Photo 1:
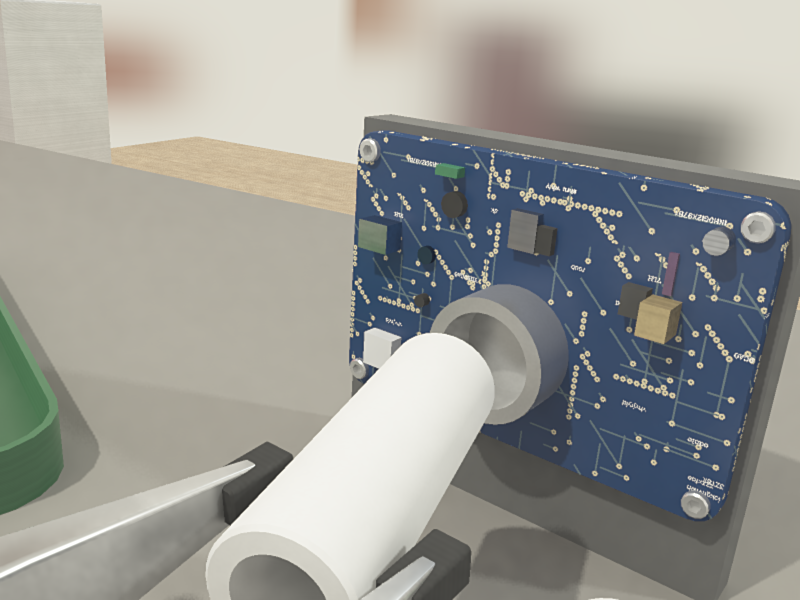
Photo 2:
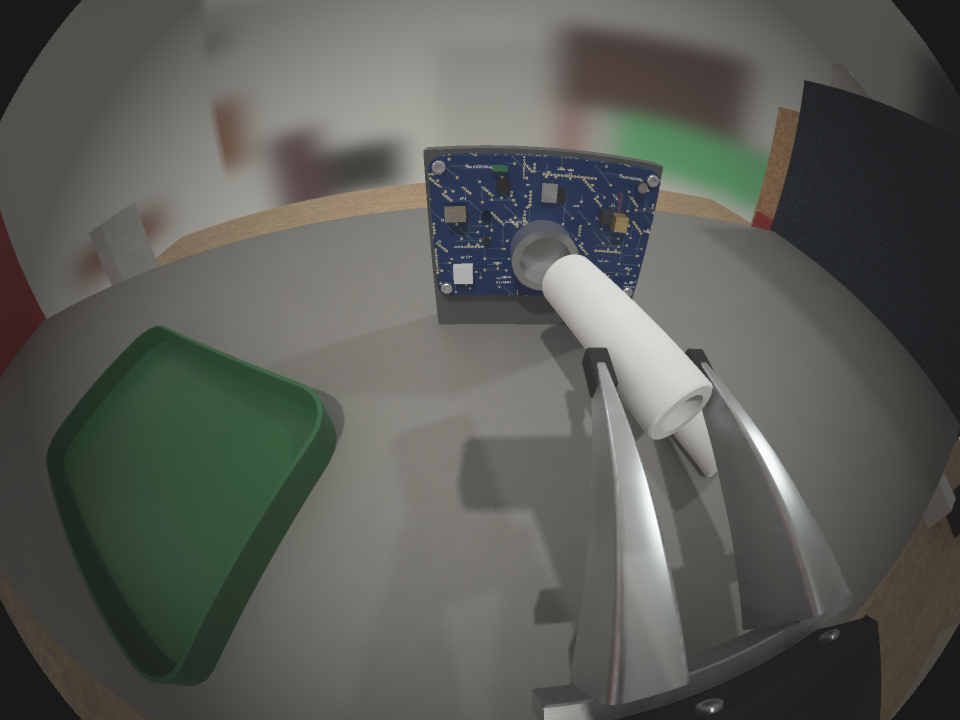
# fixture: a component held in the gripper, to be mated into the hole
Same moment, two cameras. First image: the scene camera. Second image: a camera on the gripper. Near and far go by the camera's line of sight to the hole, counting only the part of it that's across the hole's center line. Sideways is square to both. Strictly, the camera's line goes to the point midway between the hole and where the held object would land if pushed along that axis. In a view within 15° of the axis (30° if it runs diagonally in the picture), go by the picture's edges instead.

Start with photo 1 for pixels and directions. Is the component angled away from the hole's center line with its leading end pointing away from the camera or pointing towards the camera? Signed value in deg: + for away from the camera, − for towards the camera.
12.7

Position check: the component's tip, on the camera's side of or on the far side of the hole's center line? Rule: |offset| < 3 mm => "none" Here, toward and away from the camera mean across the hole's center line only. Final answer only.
camera's side

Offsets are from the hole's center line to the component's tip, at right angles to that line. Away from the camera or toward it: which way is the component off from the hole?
toward

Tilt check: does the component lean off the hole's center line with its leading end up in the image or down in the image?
up
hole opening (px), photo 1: (481, 361)
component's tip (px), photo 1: (440, 385)
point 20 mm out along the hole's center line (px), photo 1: (437, 385)
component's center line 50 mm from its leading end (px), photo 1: (353, 503)
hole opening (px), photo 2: (545, 261)
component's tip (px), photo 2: (568, 280)
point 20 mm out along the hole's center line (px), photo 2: (552, 281)
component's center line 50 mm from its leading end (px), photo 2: (636, 355)
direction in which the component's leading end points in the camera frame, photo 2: [-0.30, -0.66, 0.69]
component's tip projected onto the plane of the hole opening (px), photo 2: (557, 253)
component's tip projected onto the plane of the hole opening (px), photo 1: (501, 351)

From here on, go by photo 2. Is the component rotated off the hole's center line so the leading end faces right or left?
left

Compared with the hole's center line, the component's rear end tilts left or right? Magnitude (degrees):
right, 15.6°
